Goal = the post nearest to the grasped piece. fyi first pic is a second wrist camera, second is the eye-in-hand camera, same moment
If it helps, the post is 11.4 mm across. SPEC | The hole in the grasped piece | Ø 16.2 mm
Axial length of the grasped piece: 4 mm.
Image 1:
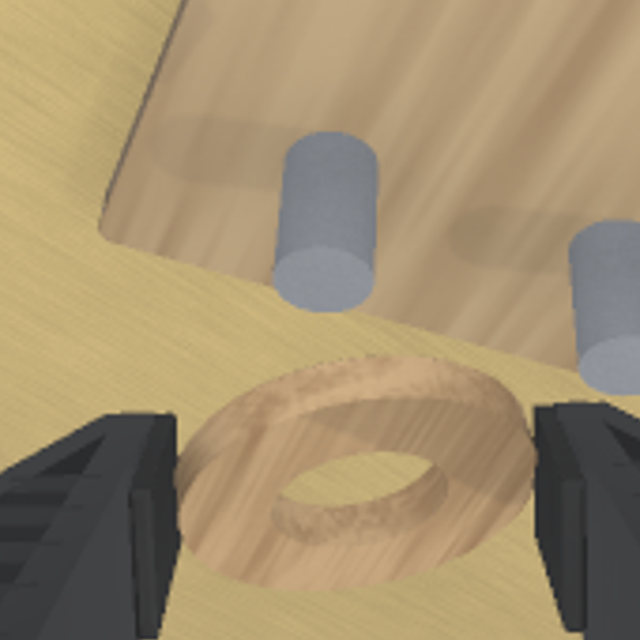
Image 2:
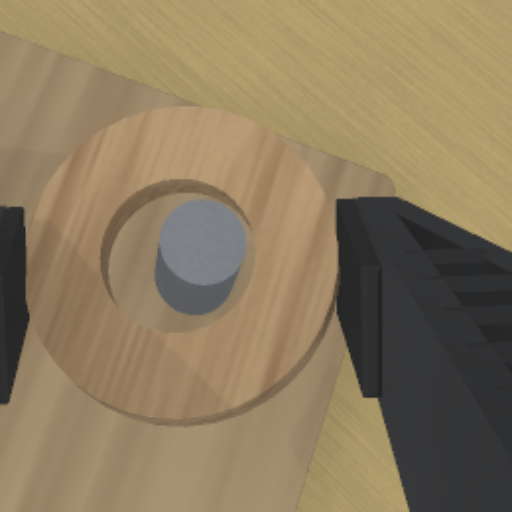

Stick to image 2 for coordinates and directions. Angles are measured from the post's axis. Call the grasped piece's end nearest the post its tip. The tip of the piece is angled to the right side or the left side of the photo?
It is angled to the right side.

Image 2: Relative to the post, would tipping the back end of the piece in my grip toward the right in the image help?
Yes

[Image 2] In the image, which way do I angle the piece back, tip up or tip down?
Tip up

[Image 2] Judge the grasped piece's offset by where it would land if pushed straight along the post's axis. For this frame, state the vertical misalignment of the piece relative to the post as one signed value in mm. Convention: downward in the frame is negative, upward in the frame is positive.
-10.8 mm

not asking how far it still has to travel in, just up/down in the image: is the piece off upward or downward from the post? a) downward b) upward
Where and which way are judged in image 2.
a

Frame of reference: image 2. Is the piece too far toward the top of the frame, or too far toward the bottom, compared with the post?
Too far toward the bottom

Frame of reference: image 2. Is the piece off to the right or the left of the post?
It's off to the left.

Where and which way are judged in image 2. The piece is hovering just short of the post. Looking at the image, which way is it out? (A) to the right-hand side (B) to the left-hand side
B

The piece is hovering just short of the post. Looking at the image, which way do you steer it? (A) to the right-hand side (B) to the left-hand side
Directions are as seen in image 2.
A
